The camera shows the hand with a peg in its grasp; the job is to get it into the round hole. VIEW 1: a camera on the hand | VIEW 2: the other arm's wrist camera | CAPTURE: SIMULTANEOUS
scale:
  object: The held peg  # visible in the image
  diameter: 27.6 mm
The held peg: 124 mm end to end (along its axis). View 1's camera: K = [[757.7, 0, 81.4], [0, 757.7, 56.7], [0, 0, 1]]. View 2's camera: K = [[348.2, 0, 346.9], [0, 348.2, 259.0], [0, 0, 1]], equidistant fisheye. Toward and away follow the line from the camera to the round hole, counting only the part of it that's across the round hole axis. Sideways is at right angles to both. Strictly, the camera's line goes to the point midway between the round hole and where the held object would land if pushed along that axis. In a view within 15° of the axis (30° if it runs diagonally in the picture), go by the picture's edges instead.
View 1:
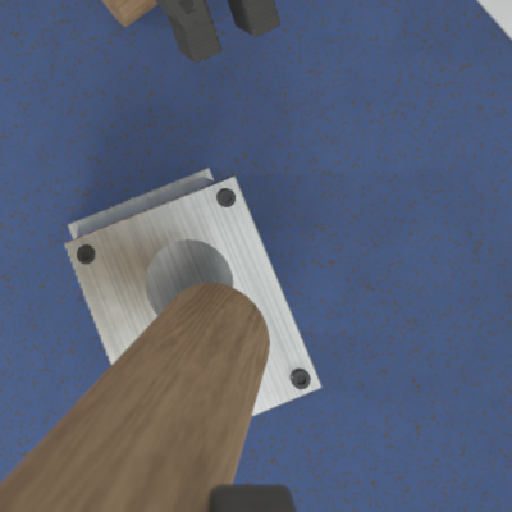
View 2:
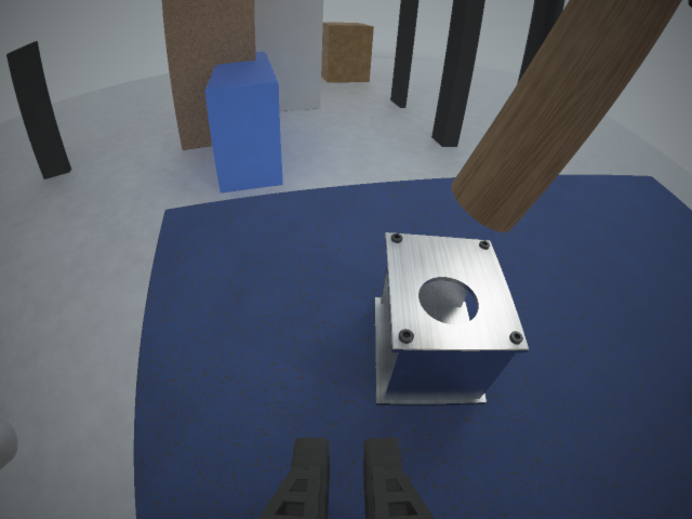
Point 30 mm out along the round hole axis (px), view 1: [203, 305]
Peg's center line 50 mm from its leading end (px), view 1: [176, 405]
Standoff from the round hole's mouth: 48 mm
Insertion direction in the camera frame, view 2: [-0.05, 0.73, 0.68]
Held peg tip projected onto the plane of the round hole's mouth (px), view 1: [188, 297]
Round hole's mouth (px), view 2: [449, 299]
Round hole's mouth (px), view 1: [189, 284]
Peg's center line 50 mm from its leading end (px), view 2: [565, 92]
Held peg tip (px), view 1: [214, 337]

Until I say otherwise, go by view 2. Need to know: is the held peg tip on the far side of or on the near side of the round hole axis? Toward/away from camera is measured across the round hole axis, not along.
Far side

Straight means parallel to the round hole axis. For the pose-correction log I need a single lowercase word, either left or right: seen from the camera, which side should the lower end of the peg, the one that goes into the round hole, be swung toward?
right

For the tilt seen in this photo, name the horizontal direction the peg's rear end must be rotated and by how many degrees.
Left, 18°
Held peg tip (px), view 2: [483, 203]
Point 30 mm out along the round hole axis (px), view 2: [468, 248]
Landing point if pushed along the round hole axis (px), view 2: [451, 293]
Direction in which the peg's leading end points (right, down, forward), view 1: [0.31, 0.09, 0.95]

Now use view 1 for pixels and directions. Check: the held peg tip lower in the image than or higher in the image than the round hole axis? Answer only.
Lower

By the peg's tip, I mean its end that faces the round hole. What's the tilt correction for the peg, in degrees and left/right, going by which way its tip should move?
18° left

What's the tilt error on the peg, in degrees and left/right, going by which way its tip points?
18° right
